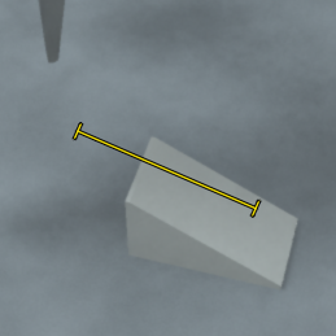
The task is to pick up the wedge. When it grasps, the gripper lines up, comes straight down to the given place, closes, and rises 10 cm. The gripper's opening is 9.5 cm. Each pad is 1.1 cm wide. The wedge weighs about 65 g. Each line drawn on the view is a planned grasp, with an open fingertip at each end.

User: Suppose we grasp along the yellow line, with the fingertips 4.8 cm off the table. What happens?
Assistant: The fingers miss it, and close on air.
